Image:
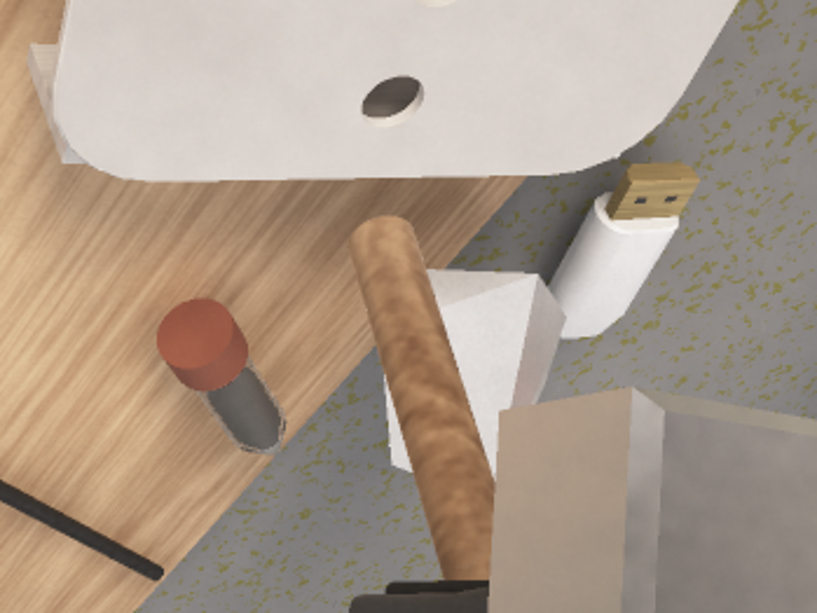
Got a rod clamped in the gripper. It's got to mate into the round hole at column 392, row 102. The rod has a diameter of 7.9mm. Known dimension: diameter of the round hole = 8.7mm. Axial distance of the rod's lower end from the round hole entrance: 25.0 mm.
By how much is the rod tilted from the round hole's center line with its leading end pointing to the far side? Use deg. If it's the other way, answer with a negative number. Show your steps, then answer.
If it were straight, the rod would be seen about 53° from end-on
It's seen about 47° from end-on
Its back end leans 53 - 47 = 6° to the near side, so its leading end points to the far side
So: 6
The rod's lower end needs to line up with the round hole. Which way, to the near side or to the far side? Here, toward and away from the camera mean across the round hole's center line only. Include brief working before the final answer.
Leading end at [379, 234], round hole at [392, 102]
Gap along the axis ≈ 25.0 mm
Pushed straight in, it lands at [310, 84]
Its miss has a component of 52.8 px to the near side
Scale that way ≈ 5.47 px/mm
Offset = 52.8 / 5.47 = 9.7 mm
So: far side
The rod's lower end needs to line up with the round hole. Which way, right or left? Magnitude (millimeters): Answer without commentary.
8.4 mm right
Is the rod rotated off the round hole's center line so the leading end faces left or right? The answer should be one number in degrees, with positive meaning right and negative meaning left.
6
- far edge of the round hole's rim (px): [401, 122]
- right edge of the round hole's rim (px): [423, 86]
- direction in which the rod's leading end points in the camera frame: [-0.23, -0.82, 0.53]
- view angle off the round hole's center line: 49°
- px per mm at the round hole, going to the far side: 5.3
